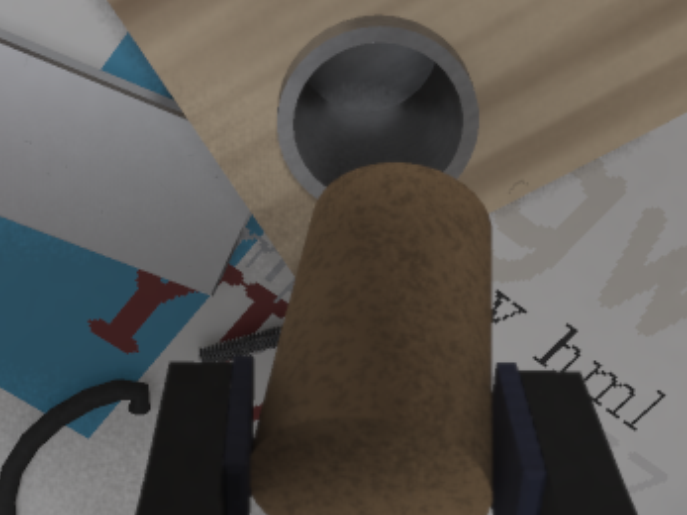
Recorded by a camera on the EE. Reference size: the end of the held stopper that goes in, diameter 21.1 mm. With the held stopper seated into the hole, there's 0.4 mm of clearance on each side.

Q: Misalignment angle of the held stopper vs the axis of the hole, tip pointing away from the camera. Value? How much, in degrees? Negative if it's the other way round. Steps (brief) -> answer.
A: Tip at x=401, y=230
30 mm back along its center line: x=371, y=458
If it were straight, that would be at x=424, y=385
The difference has a component of 78.1 px away from the camera
At about 9.08 px/mm, that's 78.1 / 9.08 = 8.6 mm
Its back end leans asin(8.6 / 30) = 17° that way, so its tip points towards the camera
Final answer: -17
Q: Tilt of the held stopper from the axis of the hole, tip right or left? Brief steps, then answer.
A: Tip at x=401, y=230
30 mm back along its center line: x=371, y=458
If it were straight, that would be at x=424, y=385
The difference has a component of 63.8 px left
At about 11.14 px/mm, that's 63.8 / 11.14 = 5.7 mm
Its back end leans asin(5.7 / 30) = 11° that way, so its tip points right
Final answer: right
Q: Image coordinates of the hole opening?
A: x=378, y=125
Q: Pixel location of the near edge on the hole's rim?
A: x=366, y=43
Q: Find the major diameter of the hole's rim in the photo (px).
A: 170
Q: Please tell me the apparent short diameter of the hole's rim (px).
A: 159
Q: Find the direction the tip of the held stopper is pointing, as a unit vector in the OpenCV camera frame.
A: [0.12, -0.74, 0.66]
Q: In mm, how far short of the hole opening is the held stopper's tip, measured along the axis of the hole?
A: 29.1 mm
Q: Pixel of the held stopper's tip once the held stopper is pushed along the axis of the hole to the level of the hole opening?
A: x=386, y=129
